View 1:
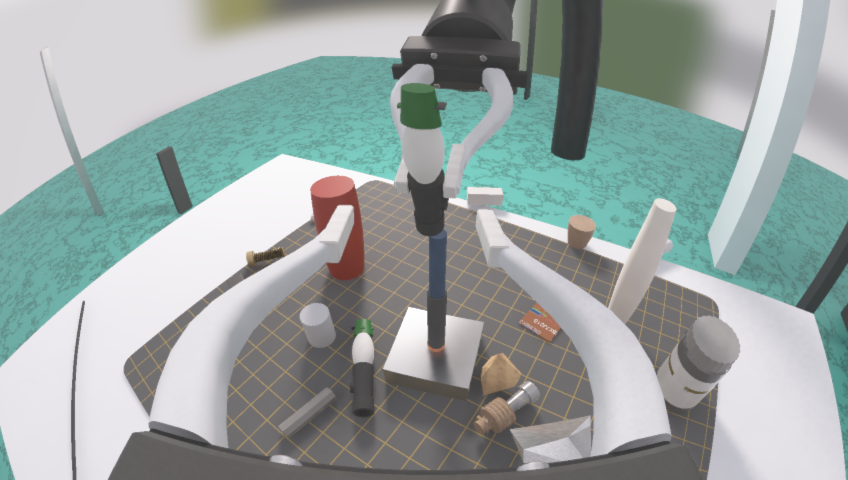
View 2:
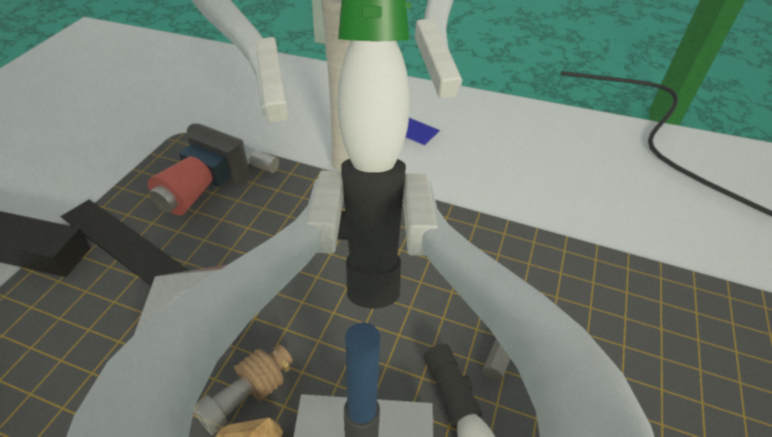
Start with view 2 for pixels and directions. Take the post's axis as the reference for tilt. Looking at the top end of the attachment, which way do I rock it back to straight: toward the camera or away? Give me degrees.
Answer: Toward the camera, 20°
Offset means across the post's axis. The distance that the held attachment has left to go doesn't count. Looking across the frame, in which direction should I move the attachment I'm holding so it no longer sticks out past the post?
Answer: To the left.
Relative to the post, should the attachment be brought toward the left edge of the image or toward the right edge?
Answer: It should be brought toward the left edge.
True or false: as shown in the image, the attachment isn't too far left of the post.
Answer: True
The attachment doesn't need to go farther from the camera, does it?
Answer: No, it doesn't.
